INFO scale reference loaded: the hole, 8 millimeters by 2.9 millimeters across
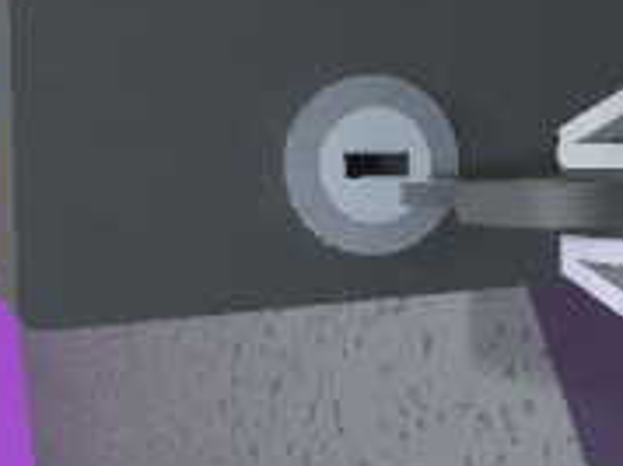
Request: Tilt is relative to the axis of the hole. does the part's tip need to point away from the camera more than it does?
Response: yes

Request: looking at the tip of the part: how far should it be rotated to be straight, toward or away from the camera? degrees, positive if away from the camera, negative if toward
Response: +2°

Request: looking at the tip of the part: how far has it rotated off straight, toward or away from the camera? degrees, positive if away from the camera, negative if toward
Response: -2°

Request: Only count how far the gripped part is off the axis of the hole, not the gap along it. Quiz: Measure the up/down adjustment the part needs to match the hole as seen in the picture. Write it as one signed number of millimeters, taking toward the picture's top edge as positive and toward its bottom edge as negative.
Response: +3 mm

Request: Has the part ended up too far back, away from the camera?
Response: Yes
